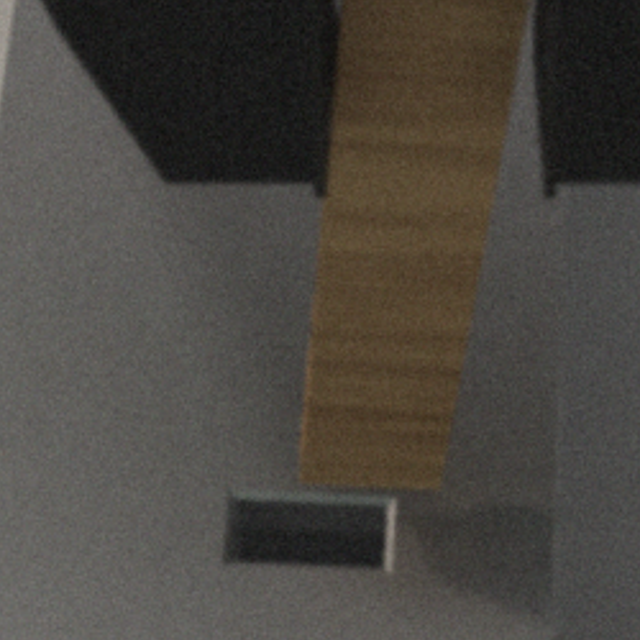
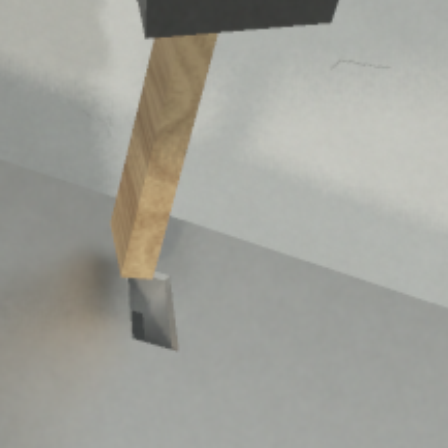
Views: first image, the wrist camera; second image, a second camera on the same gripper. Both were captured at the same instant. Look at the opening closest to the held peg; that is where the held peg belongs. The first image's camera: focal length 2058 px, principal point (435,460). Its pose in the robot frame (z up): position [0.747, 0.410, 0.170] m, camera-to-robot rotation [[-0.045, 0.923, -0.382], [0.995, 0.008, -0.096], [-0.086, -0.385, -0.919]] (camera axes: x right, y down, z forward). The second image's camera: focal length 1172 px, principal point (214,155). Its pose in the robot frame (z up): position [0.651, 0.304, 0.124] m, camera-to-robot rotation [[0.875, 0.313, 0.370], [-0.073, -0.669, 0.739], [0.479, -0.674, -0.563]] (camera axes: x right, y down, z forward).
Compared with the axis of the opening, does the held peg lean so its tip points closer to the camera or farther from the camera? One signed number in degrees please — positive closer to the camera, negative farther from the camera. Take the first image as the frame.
13
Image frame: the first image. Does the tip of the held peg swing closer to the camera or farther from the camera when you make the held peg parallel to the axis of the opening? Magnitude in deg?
13° farther
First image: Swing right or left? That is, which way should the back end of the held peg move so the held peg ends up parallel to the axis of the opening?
Left
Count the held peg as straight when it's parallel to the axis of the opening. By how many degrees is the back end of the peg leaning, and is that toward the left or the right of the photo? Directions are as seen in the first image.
8°, toward the right.
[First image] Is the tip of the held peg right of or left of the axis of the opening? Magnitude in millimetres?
5 mm right
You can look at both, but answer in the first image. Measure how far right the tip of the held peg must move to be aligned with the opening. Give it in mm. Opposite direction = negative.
-5
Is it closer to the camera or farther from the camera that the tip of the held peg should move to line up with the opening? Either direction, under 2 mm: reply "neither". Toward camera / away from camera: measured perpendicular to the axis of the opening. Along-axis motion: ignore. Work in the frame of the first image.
Closer
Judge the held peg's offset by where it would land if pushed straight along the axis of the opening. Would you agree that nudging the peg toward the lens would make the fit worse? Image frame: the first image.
No
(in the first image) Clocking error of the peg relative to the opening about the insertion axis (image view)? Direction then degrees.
CCW 3 deg
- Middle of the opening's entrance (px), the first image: (309,530)
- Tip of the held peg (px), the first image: (369,468)
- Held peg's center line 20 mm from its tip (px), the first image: (395,276)
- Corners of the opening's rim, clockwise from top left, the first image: (235,496), (388,502), (384,565), (229,559)
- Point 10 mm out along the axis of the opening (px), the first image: (300,476)
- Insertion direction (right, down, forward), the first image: [0.00, 0.38, 0.92]
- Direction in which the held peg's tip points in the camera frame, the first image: [-0.10, 0.58, 0.80]
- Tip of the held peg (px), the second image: (130,253)
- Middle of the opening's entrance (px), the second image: (151,305)
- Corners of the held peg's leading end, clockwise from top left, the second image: (109,226), (139,228), (151,281), (120,279)
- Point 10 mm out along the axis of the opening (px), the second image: (193,241)
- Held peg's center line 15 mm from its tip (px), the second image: (159,136)
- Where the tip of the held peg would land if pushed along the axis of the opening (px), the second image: (119,270)
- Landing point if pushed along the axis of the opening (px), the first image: (370,484)
